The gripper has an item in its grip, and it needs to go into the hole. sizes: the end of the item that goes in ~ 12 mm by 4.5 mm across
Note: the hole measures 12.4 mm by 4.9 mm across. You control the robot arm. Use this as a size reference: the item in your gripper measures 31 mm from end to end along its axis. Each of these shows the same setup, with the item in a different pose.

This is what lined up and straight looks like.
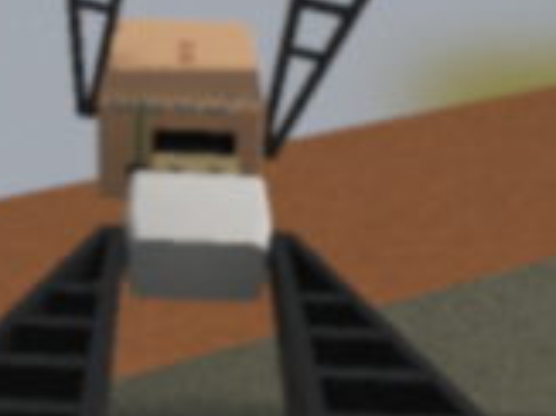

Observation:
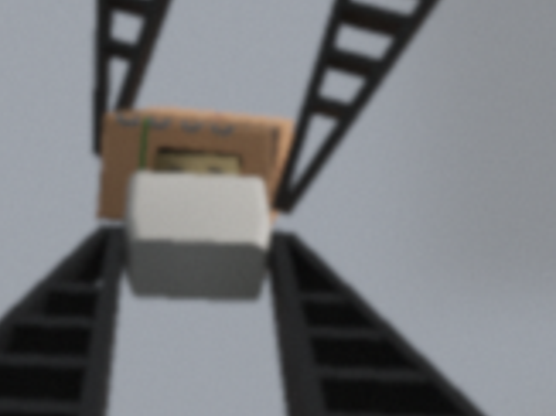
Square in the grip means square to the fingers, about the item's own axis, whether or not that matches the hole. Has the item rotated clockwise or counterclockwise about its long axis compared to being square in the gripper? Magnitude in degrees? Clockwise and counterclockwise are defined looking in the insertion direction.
0°

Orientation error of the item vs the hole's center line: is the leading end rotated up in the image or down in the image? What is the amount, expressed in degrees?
up, 17°

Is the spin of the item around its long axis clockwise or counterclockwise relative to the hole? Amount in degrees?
counterclockwise, 2°
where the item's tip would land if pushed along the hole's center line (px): [198, 167]
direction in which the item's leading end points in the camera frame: [0.02, -0.33, 0.94]

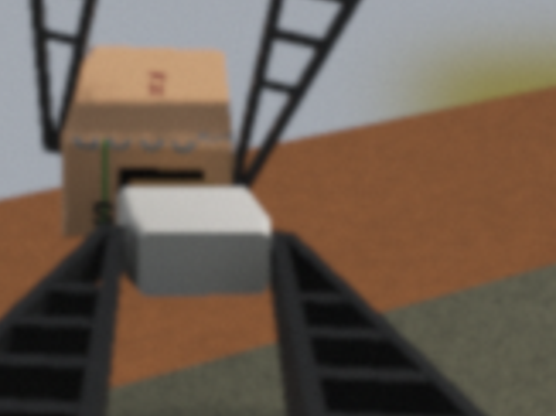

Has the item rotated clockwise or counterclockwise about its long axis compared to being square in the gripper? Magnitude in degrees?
counterclockwise, 1°

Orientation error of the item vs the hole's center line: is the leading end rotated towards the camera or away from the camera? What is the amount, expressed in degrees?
away, 9°

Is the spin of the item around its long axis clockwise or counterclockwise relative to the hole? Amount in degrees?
0°
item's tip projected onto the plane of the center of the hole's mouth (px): [172, 185]
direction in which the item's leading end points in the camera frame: [-0.11, -0.19, 0.98]
